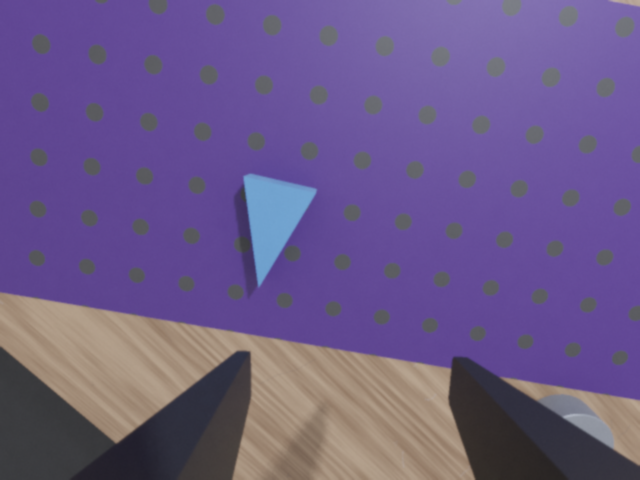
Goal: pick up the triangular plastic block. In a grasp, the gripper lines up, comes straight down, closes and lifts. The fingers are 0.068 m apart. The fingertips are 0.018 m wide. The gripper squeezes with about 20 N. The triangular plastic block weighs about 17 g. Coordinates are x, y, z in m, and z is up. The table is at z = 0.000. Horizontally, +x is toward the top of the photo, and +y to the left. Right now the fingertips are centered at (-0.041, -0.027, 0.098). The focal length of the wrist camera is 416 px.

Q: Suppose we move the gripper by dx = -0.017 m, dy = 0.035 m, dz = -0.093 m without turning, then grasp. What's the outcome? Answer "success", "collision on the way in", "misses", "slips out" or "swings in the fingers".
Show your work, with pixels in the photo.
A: Open fingertips: (220, 311) and (339, 314)
Their height above the table: 0.005 m
Way in: clear.
Between the pads: nothing. They close 0.011 m to the side of it.
Answer: misses

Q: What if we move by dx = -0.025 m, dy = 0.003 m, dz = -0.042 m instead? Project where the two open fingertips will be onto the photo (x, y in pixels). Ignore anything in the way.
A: (264, 372) and (413, 377)

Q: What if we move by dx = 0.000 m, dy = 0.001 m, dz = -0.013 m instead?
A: (255, 354) and (437, 359)

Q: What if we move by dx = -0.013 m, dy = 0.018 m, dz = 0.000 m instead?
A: (201, 405) and (395, 411)

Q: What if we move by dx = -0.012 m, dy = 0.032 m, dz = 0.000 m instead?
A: (162, 401) and (355, 407)

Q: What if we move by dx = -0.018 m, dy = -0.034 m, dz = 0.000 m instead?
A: (350, 420) and (544, 426)
